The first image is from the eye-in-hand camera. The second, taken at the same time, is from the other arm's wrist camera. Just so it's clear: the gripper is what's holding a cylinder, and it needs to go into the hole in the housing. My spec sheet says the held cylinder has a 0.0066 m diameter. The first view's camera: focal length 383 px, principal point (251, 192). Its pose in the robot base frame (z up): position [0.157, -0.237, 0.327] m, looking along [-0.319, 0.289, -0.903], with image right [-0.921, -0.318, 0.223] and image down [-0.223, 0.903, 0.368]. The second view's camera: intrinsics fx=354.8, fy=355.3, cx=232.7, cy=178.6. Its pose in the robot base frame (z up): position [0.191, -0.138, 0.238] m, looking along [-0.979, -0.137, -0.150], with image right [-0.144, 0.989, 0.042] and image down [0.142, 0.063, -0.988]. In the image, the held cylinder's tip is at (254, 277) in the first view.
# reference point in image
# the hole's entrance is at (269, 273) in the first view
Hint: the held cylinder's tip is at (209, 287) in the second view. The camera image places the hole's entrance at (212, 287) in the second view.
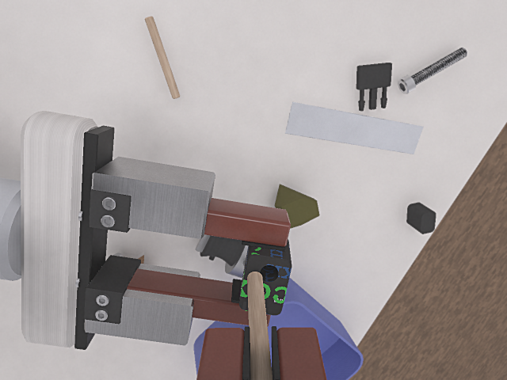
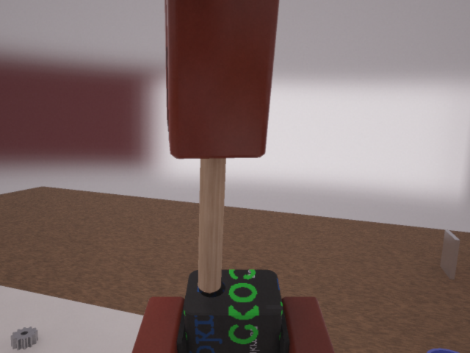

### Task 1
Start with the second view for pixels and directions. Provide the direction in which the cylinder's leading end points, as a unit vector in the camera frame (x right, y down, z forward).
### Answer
[-0.05, 0.94, 0.34]
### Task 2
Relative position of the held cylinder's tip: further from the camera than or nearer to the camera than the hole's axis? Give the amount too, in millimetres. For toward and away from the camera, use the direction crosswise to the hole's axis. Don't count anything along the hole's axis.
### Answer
6 mm nearer
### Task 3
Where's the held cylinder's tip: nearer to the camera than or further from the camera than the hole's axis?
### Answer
Nearer
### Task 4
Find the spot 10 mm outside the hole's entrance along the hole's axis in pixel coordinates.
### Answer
(211, 261)
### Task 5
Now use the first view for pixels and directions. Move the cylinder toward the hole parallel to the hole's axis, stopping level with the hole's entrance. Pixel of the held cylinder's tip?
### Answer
(255, 270)
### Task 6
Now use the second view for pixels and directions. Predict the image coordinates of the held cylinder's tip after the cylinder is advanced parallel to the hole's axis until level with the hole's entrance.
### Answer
(209, 302)
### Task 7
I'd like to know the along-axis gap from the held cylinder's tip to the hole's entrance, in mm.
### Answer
6
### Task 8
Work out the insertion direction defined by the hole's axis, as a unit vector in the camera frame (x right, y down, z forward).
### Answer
[0.00, 0.91, 0.42]
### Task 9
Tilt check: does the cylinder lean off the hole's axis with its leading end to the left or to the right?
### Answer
Left
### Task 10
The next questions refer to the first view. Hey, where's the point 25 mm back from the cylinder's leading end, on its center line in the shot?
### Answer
(257, 314)
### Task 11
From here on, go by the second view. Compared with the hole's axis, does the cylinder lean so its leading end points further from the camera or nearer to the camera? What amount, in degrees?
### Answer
4.5° nearer
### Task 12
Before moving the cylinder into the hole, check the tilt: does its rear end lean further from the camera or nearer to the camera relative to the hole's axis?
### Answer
Further
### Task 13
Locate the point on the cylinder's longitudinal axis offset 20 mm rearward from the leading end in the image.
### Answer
(211, 225)
